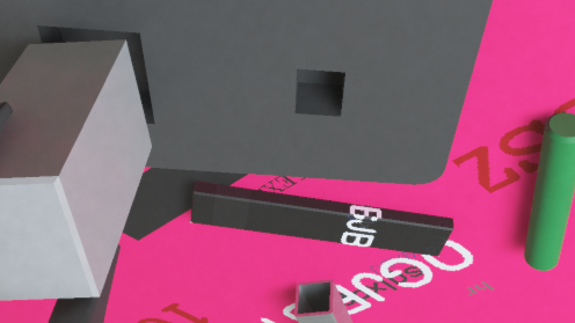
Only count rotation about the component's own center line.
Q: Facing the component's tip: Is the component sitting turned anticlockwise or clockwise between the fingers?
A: anticlockwise
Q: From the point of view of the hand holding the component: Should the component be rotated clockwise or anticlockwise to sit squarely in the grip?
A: anticlockwise
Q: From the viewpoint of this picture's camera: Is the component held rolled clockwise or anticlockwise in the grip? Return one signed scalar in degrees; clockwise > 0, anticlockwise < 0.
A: 19.4
